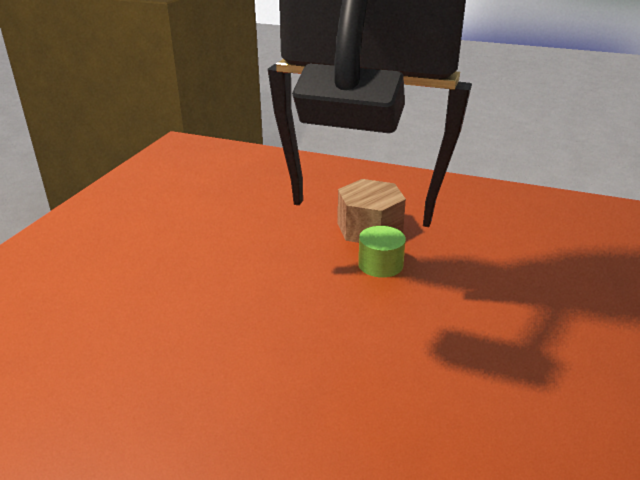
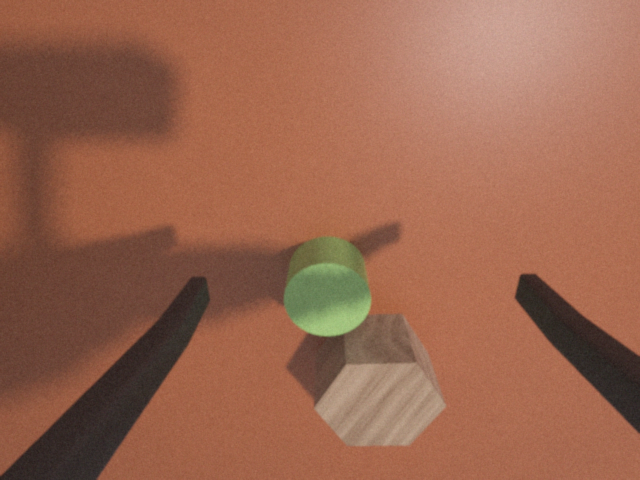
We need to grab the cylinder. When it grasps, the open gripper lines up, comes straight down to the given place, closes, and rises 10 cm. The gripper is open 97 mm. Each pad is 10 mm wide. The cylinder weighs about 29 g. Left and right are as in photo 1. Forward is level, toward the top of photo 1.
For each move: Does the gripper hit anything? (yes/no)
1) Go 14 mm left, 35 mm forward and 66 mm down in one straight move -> yes
